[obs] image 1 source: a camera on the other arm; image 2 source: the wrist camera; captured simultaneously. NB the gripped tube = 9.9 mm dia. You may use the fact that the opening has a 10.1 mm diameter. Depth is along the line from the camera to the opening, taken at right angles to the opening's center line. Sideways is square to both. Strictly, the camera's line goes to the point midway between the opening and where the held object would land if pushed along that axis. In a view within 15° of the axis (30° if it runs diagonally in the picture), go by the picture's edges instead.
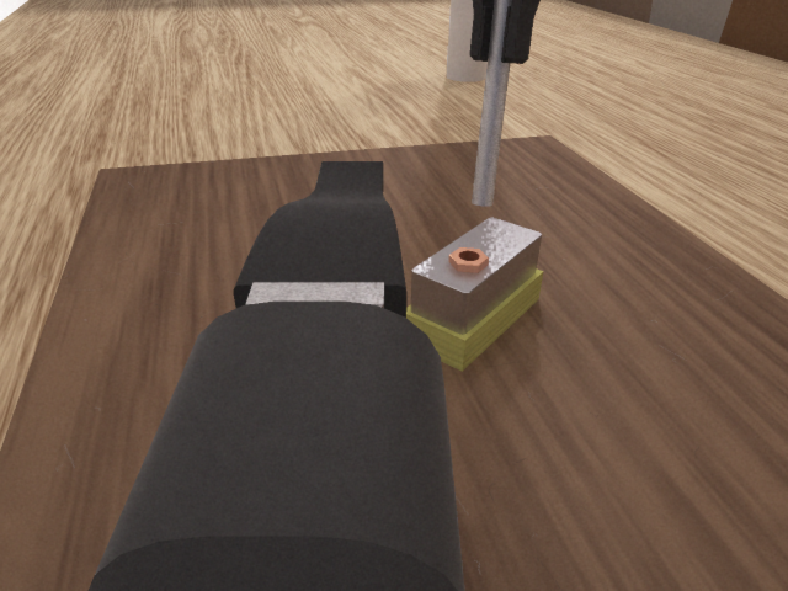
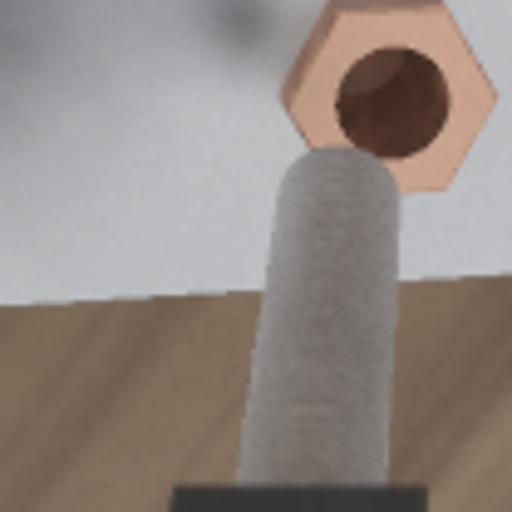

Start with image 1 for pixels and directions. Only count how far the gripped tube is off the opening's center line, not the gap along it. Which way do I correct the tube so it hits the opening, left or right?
left

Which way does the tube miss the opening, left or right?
right

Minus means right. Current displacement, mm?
-3.6 mm

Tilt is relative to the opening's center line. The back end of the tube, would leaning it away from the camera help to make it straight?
No

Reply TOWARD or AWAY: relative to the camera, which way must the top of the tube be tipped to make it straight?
TOWARD

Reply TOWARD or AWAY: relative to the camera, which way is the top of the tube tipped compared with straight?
AWAY

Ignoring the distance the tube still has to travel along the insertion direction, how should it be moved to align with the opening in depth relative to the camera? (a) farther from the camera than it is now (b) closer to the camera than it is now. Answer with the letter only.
b

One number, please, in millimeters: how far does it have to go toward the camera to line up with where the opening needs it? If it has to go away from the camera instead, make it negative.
+7.8 mm
